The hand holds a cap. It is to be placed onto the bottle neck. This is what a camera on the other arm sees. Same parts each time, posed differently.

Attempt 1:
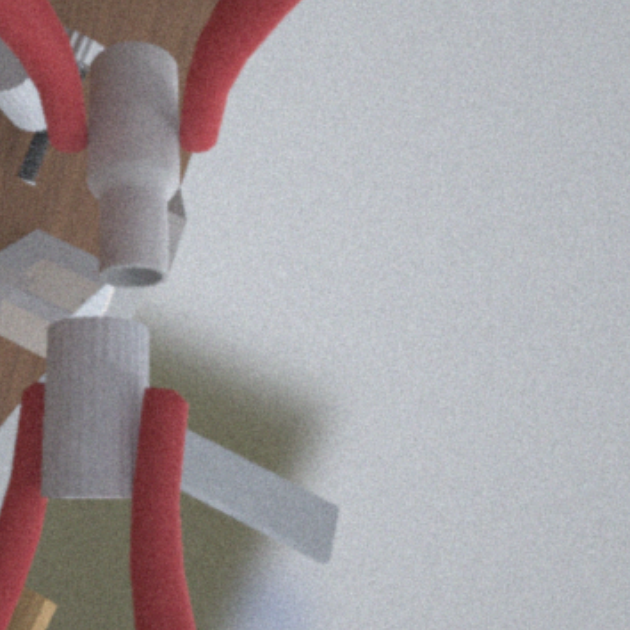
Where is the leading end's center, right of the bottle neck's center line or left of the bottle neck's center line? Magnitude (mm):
left, 6.4 mm
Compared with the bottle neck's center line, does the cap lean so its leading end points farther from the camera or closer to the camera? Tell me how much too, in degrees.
0°
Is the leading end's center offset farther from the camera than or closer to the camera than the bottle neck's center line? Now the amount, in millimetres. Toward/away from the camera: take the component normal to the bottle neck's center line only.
farther, 5.1 mm
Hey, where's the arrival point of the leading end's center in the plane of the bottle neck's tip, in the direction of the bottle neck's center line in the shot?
[98, 286]

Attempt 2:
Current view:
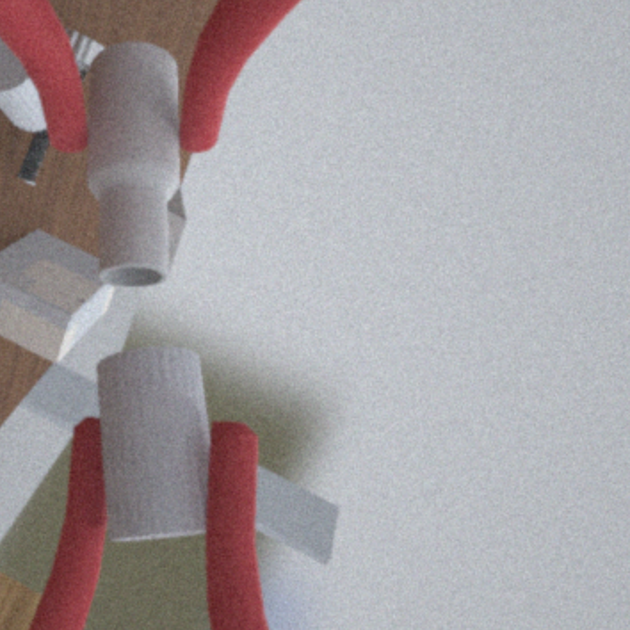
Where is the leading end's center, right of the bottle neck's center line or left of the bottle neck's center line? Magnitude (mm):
right, 2.5 mm
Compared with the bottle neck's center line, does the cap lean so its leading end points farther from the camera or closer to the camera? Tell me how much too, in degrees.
farther, 4°
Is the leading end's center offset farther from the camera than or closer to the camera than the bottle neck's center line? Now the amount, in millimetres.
farther, 4.2 mm
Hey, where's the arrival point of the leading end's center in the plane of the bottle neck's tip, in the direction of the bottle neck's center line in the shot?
[147, 285]

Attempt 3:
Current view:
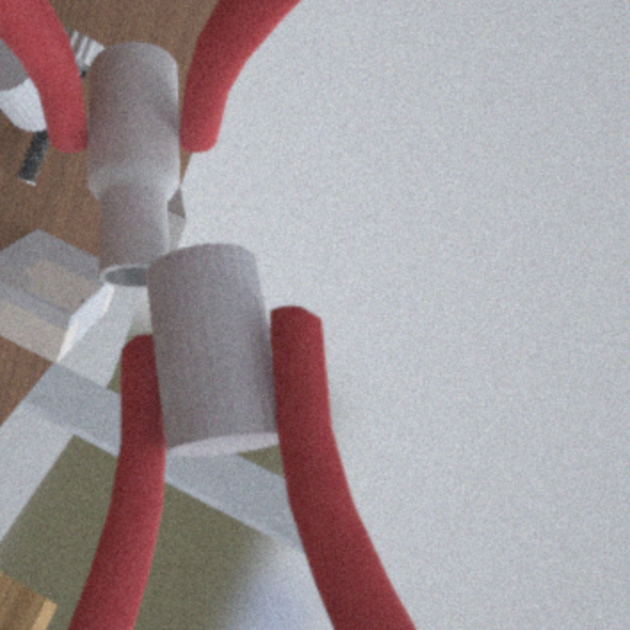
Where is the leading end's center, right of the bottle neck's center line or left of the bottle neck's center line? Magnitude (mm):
right, 11.8 mm
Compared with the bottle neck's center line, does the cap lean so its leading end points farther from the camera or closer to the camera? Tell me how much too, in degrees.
farther, 4°
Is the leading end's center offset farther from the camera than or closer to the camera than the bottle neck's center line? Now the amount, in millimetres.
closer, 7.6 mm
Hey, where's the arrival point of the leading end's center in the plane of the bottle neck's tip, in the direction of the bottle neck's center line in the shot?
[200, 261]

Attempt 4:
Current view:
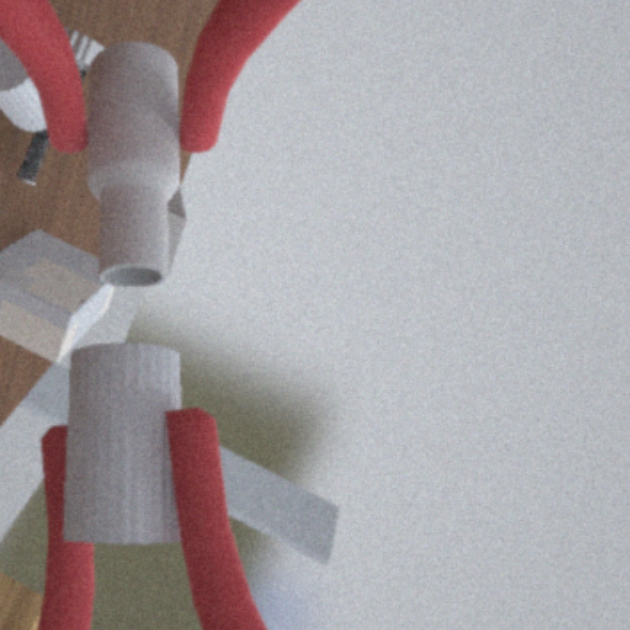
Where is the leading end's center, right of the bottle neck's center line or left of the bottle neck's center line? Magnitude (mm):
left, 1.4 mm
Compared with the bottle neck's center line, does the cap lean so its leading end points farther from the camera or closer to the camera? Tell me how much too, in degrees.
0°
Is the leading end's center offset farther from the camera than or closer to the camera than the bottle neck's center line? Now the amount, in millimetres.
closer, 2.6 mm
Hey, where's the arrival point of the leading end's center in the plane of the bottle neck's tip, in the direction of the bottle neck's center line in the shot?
[125, 272]

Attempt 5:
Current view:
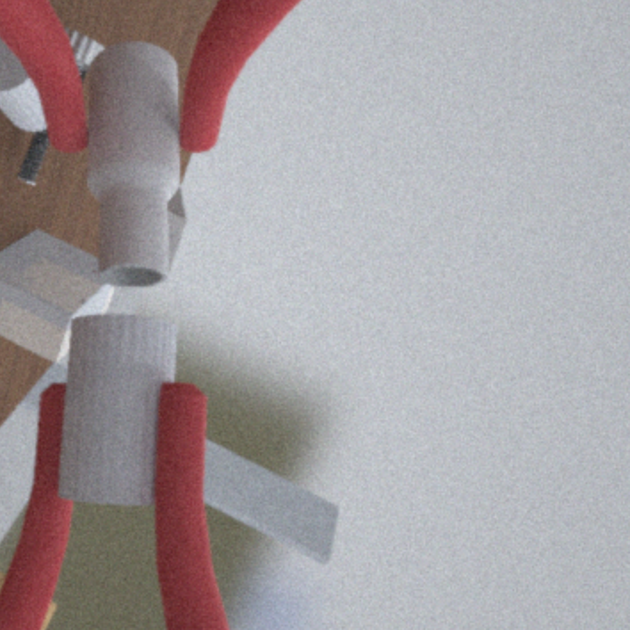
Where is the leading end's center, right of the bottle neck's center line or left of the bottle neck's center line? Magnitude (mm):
left, 1.7 mm
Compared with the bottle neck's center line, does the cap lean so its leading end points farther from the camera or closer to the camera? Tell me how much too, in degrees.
closer, 6°
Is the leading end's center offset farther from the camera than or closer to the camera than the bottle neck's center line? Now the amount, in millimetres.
closer, 0.6 mm
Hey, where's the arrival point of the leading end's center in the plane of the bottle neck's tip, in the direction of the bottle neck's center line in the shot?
[124, 276]

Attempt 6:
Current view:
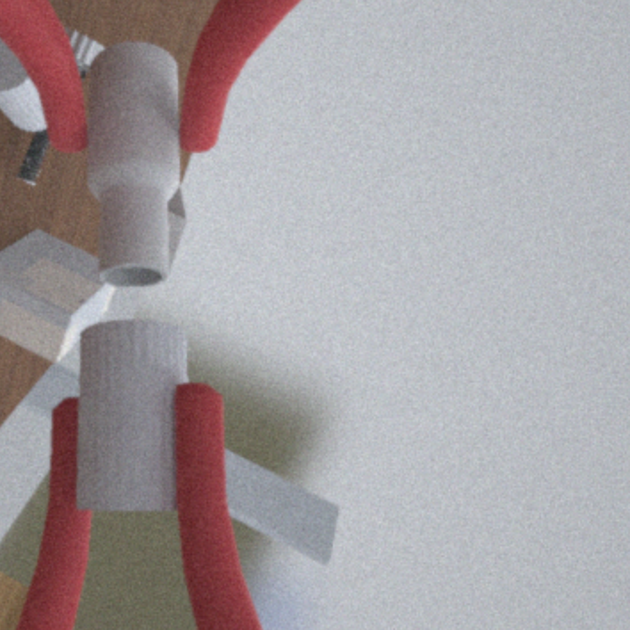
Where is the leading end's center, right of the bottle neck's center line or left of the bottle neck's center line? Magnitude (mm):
0.0 mm
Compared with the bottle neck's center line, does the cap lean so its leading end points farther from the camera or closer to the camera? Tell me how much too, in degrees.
0°
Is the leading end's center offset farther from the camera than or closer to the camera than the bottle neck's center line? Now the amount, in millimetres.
0.0 mm
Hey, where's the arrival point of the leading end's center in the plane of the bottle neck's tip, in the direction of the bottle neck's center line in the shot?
[133, 277]

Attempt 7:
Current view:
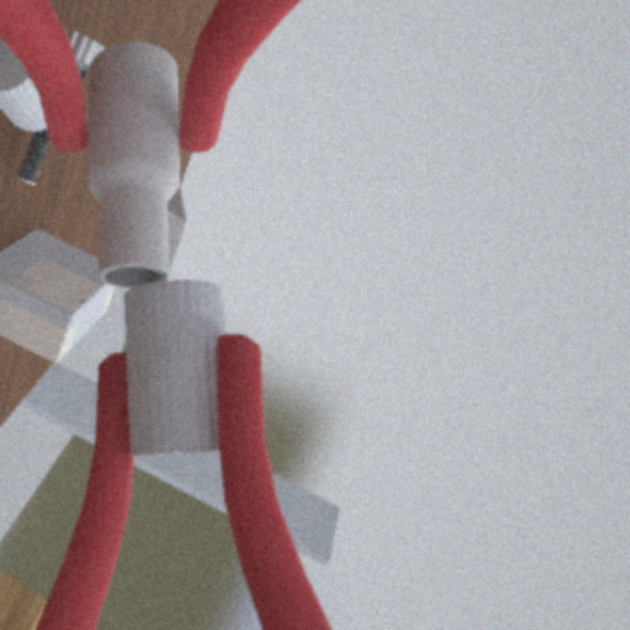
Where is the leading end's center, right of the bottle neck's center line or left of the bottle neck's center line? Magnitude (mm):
right, 7.4 mm
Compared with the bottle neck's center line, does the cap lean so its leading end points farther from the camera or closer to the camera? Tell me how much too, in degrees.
closer, 4°
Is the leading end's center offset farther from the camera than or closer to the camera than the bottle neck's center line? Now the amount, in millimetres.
farther, 6.3 mm
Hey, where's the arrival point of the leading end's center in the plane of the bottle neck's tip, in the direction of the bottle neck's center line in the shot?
[172, 288]
